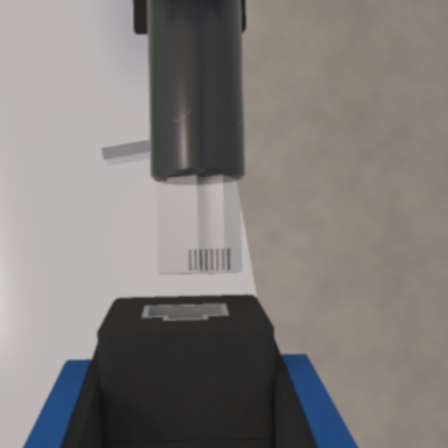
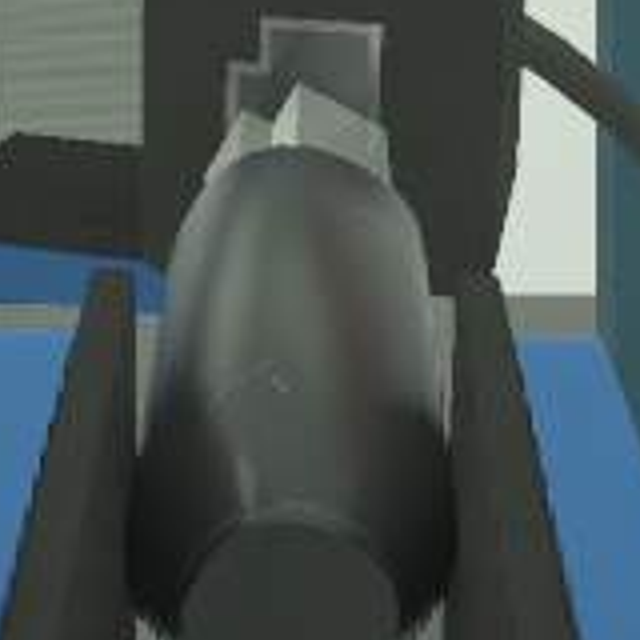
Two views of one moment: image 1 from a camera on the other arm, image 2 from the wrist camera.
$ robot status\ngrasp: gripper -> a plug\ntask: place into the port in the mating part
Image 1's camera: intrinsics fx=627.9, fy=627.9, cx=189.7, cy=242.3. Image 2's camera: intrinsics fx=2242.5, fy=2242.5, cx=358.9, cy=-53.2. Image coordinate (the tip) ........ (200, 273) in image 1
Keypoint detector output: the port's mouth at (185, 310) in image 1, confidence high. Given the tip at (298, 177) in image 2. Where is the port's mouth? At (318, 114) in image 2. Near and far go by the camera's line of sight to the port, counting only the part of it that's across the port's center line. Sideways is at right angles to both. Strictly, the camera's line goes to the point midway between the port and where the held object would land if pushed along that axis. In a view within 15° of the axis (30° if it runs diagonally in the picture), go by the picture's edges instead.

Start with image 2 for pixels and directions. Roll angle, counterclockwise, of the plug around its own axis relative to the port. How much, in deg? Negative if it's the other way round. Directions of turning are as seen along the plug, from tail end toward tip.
-28
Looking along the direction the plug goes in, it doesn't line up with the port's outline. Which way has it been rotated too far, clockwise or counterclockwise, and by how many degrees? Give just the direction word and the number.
clockwise 28
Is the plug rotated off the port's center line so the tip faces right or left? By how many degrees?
left, 8 degrees
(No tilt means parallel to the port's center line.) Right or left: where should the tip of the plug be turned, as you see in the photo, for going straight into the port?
right
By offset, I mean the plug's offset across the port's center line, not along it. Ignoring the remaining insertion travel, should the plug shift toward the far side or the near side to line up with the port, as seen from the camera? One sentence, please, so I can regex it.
It should shift toward the near side.
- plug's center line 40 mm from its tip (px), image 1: (194, 24)
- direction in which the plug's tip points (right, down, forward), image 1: [0.02, 1.00, -0.05]
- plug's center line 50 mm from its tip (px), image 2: (291, 555)
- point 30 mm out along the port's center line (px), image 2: (233, 276)
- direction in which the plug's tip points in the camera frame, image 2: [-0.02, -0.24, 0.97]
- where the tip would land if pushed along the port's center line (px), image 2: (312, 149)
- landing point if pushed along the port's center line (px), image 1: (201, 310)
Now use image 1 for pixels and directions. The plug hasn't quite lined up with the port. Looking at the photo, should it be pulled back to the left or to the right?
It should be pulled back to the left.
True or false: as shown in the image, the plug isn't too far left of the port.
True
